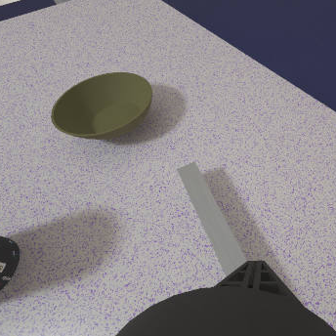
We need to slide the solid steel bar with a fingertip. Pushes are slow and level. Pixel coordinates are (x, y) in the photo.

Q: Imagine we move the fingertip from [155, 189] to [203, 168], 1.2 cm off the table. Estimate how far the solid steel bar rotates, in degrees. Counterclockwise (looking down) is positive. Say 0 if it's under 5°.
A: -15
